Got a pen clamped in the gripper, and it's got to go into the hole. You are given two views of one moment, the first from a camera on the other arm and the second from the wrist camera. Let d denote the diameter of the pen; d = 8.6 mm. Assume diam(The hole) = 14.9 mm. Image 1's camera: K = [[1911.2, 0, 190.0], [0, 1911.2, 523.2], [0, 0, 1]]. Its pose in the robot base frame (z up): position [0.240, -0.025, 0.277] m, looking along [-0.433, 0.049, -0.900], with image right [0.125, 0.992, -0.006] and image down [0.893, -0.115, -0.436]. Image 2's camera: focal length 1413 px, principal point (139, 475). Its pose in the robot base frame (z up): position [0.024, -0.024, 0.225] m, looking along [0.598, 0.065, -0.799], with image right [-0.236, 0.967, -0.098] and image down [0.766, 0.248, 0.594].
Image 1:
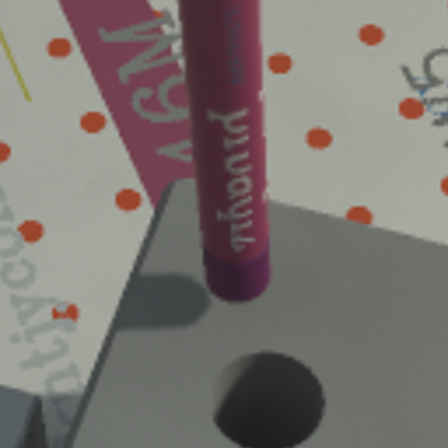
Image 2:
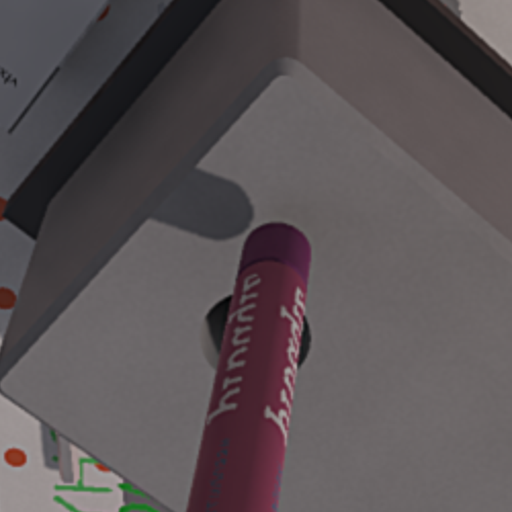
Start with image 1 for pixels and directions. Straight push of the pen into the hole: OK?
Not yet. Tilt the pen's back end 3° right and 2° farther from the camera, pivoting on its leading end. Shift the pen 4.5 mm right and 15.5 mm closer to the camera. Then push it straight in.
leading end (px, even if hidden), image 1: (238, 278)
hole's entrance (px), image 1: (267, 401)
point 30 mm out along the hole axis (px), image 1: (275, 273)
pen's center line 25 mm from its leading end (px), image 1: (230, 168)
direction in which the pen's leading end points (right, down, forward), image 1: [0.06, 0.41, 0.91]
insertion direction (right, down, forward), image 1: [0.01, 0.44, 0.90]
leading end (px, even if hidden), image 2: (277, 249)
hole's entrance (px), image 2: (255, 338)
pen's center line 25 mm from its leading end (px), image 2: (258, 356)
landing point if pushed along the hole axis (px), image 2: (278, 231)
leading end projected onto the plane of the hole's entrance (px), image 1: (237, 298)

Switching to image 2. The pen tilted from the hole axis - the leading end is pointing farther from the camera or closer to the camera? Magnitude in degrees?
1° closer
